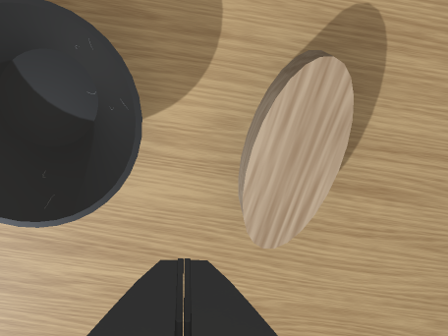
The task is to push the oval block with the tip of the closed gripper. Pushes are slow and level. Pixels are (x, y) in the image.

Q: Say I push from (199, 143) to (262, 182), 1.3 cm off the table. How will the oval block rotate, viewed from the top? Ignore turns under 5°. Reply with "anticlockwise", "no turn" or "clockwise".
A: anticlockwise
